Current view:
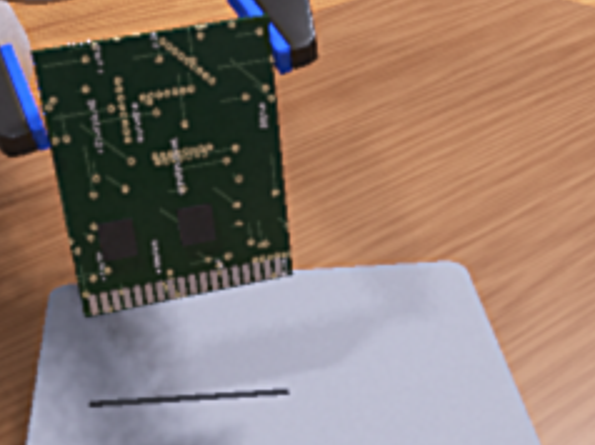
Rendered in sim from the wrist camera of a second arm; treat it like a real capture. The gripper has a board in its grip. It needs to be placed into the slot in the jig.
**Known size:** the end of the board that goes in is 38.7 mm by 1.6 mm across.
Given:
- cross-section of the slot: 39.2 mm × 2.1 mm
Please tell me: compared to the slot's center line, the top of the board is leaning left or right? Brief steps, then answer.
Bottom at (190, 295)
30 mm back along its center line: (165, 128)
If it were straight, that would be at (177, 138)
The difference has a component of 10.9 px left
At about 6.09 px/mm, that's 10.9 / 6.09 = 1.8 mm
Its top leans asin(1.8 / 30) = 3° that way, so its bottom points right
=> left
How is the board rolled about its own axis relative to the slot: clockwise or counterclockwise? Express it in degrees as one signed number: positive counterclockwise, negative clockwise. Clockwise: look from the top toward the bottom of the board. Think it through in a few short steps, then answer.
Across its bottom, its midline runs from (84, 316) to (291, 274)
Matched to the slot, that would run from (84, 307) to (296, 282)
So it's rolled about 13° counterclockwise
=> +13
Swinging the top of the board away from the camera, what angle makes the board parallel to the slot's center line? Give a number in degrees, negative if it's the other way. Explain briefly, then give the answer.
Bottom at (190, 295)
30 mm back along its center line: (165, 128)
If it were straight, that would be at (177, 138)
The difference has a component of 13.0 px farther from the camera
At about 2.55 px/mm, that's 13.0 / 2.55 = 5.1 mm
Its top leans asin(5.1 / 30) = 10° that way, so its bottom points closer to the camera
=> -10
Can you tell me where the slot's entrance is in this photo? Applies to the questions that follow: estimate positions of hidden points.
(189, 398)
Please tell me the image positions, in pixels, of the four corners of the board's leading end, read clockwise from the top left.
(84, 315), (290, 272), (293, 275), (85, 318)
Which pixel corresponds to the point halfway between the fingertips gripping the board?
(165, 100)
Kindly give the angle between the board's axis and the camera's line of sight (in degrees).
68
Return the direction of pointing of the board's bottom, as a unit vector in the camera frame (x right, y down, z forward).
[0.10, 0.86, 0.50]
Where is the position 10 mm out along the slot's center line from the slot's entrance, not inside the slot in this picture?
(185, 356)
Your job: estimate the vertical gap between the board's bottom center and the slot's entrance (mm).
24.3
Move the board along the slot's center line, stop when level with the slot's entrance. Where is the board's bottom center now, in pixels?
(198, 401)
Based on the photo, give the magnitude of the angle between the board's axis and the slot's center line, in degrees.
10
